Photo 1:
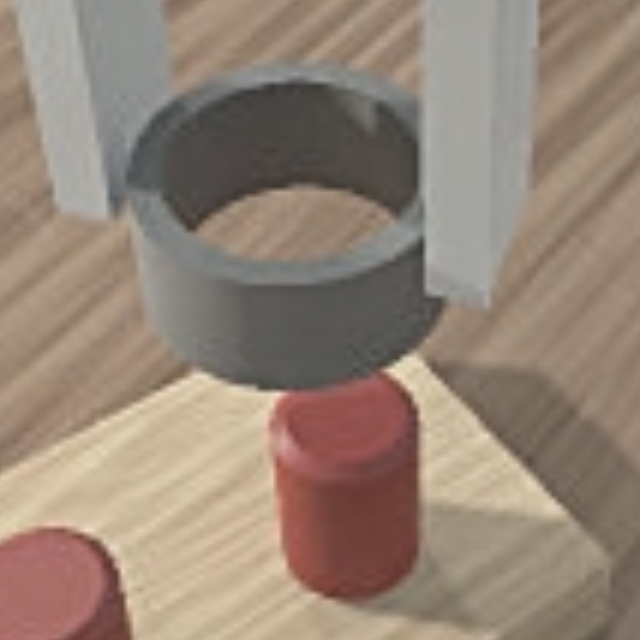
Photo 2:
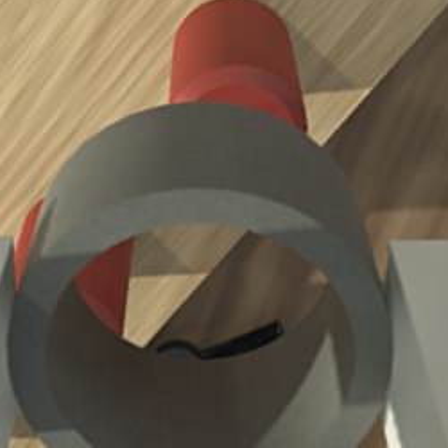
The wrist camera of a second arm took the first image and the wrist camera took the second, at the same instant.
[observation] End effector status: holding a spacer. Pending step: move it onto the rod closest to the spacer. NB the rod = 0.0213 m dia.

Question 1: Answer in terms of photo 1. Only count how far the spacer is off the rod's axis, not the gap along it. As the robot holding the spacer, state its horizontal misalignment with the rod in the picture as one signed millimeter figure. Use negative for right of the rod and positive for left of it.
+5 mm

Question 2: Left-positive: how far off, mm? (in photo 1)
5 mm

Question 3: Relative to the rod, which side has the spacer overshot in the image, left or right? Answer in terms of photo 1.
Left

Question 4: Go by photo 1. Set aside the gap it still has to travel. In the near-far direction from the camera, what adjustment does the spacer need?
Move it nearer the camera.
